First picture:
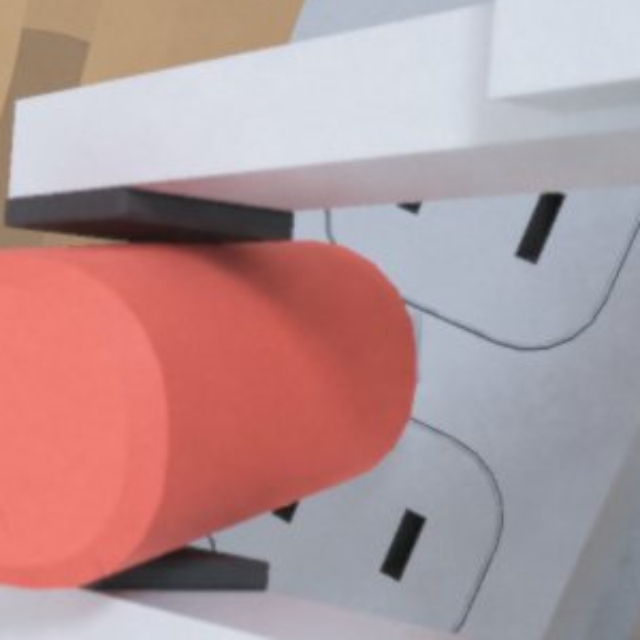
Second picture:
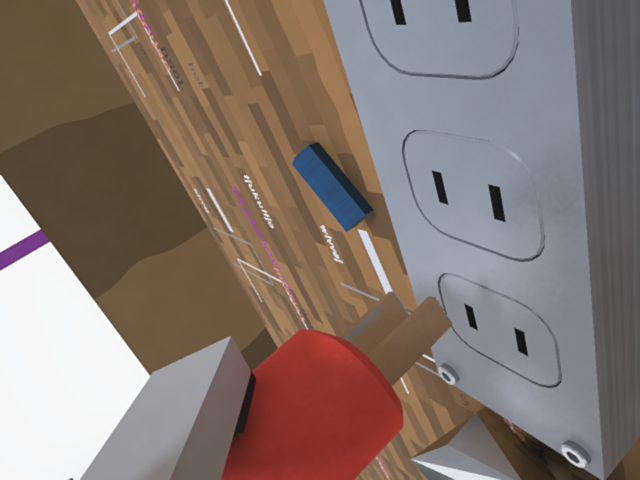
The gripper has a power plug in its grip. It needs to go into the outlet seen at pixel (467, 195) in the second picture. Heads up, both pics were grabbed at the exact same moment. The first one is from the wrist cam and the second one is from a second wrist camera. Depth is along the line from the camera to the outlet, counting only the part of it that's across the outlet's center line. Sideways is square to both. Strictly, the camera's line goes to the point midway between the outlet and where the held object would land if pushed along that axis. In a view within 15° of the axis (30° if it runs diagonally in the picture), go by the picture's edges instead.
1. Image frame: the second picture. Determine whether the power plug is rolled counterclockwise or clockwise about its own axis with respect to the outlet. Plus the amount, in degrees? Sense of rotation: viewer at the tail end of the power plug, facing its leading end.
21° counterclockwise

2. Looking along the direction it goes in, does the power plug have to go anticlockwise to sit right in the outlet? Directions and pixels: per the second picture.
No

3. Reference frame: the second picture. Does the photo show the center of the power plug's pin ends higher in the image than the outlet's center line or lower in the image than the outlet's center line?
Lower

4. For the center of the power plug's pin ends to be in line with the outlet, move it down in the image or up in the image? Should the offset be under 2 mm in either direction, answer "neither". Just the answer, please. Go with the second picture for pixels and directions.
Up

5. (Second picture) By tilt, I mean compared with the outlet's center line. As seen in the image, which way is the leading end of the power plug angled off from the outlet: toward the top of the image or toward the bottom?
top

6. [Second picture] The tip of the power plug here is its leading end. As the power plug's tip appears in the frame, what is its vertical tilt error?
Tip tilted up

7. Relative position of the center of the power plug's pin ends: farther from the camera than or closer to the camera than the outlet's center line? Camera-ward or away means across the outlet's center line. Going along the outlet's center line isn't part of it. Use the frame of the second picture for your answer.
Farther

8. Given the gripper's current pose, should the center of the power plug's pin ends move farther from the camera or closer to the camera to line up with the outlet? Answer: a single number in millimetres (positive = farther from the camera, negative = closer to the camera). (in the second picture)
-11.6

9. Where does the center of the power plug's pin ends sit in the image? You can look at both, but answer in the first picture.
x=347, y=343

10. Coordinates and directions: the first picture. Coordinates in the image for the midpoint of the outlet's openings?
x=479, y=200

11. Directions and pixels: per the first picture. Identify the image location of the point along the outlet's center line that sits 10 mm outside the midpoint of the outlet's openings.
x=445, y=195

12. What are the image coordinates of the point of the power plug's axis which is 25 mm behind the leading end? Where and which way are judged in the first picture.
x=228, y=367

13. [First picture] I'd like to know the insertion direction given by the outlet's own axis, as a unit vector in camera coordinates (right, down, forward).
[0.51, -0.03, 0.86]

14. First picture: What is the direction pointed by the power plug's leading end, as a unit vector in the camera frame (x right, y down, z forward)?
[0.51, -0.08, 0.86]

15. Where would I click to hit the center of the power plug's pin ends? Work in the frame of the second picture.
x=420, y=305

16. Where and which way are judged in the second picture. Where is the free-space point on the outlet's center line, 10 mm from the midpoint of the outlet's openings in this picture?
x=428, y=225

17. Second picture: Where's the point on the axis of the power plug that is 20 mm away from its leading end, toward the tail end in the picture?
x=342, y=380

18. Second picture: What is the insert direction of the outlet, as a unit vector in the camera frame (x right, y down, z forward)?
[0.75, -0.55, 0.36]

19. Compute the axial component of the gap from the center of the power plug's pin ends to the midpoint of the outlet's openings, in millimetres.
15.4

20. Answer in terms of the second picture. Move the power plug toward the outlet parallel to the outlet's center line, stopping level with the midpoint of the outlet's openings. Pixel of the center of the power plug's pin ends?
x=474, y=258

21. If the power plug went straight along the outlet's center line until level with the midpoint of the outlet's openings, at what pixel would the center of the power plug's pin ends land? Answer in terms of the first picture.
x=406, y=339

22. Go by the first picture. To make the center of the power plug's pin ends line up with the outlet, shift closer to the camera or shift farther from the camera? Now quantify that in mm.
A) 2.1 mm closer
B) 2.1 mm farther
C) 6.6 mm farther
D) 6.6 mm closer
D

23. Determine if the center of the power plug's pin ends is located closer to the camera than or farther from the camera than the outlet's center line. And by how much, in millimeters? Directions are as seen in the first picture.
6.6 mm farther
